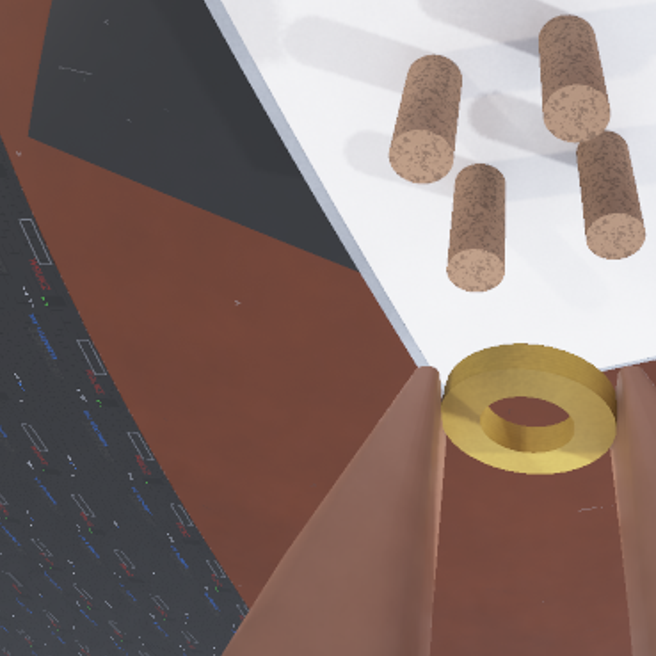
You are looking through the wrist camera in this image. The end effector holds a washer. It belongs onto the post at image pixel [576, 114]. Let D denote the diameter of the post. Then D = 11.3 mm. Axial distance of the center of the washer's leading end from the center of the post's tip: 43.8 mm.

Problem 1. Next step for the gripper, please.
Swing the washer's tail end 7° to the right, pivoting on its leading end. Shift the washer 9.7 mm to the right and 18.9 mm toward the viewer. Then push it straight on.
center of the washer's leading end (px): [530, 399]
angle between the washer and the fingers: 7°
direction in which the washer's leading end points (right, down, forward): [0.11, -0.69, 0.71]
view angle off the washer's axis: 53°
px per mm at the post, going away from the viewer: 5.2
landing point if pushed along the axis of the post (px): [526, 208]
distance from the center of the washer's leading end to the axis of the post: 21.2 mm
